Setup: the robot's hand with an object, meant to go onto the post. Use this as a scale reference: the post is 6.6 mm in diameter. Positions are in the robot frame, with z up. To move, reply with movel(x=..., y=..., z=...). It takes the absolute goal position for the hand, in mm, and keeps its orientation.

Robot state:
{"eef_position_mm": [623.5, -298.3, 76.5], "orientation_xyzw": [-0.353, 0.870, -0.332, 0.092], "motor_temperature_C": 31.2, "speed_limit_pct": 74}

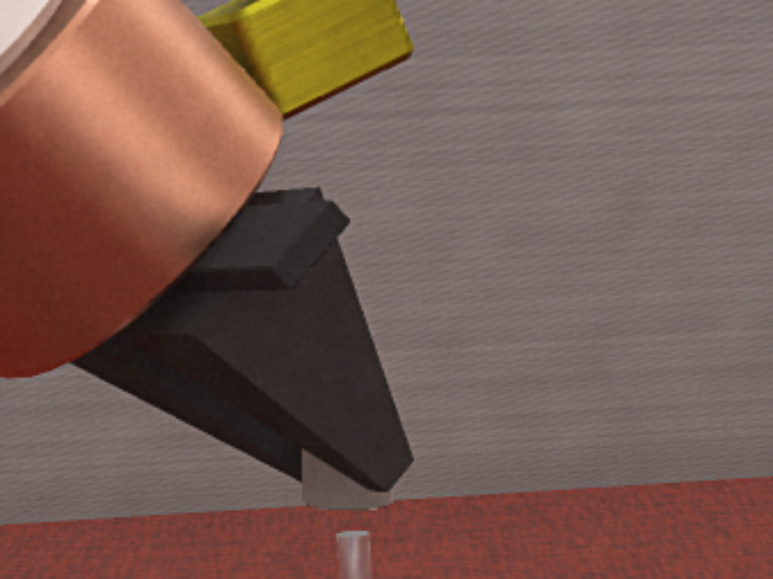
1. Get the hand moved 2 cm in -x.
movel(x=603.5, y=-298.3, z=76.5)
